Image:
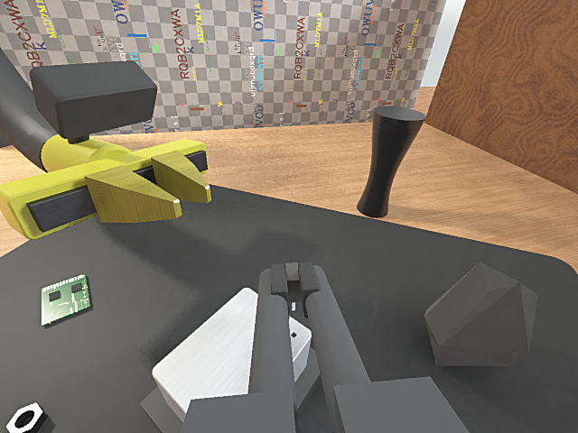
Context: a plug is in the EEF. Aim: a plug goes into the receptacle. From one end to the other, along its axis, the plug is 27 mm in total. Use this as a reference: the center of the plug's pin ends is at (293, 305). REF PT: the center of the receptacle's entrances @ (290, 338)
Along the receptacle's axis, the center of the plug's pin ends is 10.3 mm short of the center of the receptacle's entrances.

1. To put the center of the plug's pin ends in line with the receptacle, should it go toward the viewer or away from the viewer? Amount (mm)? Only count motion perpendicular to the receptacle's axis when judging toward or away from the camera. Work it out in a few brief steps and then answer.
Bottom at (293, 305), receptacle at (290, 338)
Gap along the axis ≈ 10.3 mm
Pushed straight in, it lands at (292, 316)
Its miss has a component of 21.8 px away from the viewer
Scale that way ≈ 1.71 px/mm
Offset = 21.8 / 1.71 = 12.7 mm
So: Toward, 12.7 mm
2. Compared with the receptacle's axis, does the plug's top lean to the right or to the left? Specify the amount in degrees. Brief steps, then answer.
Bottom at (293, 305)
20 mm back along its center line: (292, 280)
If it were straight, that would be at (295, 279)
The difference has a component of 3.1 px to the left
At about 2.05 px/mm, that's 3.1 / 2.05 = 1.5 mm
Its top leans asin(1.5 / 20) = 4° that way, so its bottom points to the right
So: Left, 4°
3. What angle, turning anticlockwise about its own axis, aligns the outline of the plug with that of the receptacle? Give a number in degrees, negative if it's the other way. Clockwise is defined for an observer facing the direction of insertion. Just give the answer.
-41
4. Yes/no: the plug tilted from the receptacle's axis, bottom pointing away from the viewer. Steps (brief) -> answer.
If it were straight, the plug would be seen about 36° from end-on
It's seen about 34° from end-on
Its top leans 36 - 34 = 2° toward the viewer, so its bottom points away from the viewer
So: Yes
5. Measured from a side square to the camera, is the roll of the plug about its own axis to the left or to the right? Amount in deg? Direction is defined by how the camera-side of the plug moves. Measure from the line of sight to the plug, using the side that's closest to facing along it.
Right, 4°
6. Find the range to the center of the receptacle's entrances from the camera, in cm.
15.4 cm
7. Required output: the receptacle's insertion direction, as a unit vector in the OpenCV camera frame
[-0.05, 0.81, 0.59]
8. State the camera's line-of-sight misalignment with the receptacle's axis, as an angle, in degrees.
30°
